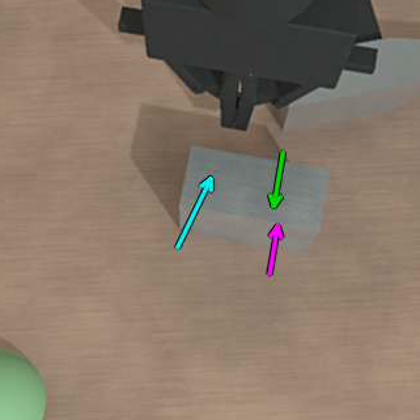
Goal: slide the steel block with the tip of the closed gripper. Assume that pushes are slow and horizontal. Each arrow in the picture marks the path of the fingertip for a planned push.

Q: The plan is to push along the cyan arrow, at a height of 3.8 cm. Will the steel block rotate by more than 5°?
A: Yes

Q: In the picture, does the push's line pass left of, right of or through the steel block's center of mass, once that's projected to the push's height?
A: Left of it

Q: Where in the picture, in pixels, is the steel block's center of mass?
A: (251, 202)

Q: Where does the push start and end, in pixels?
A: From (177, 247) to (210, 178)
